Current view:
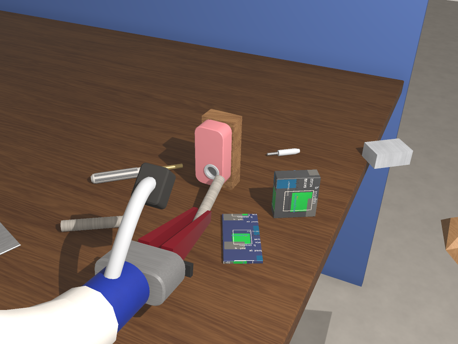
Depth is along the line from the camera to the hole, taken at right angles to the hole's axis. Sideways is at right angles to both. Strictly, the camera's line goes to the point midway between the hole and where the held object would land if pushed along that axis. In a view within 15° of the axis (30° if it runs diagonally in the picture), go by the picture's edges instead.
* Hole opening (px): (211, 172)
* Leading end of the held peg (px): (219, 178)
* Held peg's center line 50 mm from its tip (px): (205, 208)
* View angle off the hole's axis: 42 degrees
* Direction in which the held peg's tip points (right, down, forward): [0.36, -0.73, 0.58]
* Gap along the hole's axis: 5 mm
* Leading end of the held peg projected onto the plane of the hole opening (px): (221, 176)
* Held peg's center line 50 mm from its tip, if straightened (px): (200, 198)
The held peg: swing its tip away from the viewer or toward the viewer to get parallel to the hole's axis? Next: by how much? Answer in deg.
Away, 12 degrees
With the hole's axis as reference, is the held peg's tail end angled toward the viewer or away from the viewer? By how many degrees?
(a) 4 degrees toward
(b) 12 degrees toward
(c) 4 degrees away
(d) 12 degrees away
d
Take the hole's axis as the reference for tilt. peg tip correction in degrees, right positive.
15
